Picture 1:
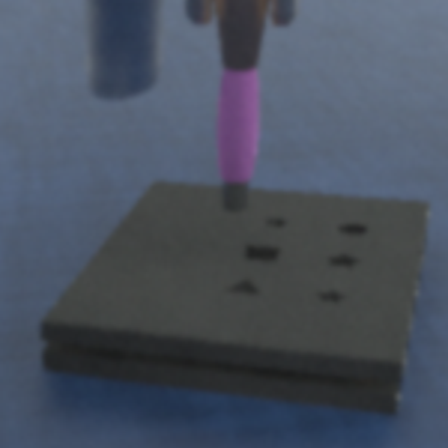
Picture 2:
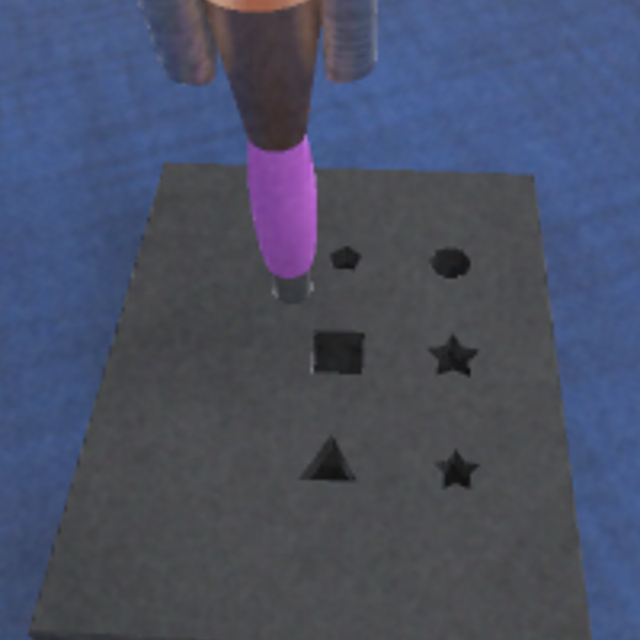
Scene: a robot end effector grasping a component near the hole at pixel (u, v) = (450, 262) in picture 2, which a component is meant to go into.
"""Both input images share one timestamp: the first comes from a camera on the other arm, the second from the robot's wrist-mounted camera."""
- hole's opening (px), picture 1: (352, 229)
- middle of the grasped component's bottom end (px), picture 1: (234, 207)
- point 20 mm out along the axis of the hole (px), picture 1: (360, 137)
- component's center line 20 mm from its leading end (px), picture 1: (238, 111)
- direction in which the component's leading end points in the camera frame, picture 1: [0.02, 0.88, 0.48]
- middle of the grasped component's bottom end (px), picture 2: (292, 290)
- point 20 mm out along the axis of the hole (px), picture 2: (463, 169)
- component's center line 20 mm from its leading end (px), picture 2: (282, 186)
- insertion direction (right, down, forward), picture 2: [0.01, 0.62, 0.79]
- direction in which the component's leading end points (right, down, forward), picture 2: [0.00, 0.63, 0.77]
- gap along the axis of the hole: 7.3 mm
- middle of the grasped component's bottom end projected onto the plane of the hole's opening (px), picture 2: (295, 320)
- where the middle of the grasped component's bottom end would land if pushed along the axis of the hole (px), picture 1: (233, 240)
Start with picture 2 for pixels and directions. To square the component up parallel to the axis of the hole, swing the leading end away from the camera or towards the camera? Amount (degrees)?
1 deg away
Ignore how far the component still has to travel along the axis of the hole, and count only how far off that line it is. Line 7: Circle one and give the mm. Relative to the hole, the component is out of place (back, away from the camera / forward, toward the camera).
Forward, toward the camera, 12.0 mm
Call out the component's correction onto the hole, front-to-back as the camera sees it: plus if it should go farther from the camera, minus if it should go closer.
+12.0 mm
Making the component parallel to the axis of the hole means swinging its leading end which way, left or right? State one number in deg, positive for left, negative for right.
0
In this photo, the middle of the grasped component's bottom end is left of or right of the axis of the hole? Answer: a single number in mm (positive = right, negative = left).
-23.4
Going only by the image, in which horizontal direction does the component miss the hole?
Leftward
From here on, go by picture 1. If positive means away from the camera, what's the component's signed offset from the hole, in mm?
-9.1 mm
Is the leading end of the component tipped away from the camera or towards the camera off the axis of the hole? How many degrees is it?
1 deg towards
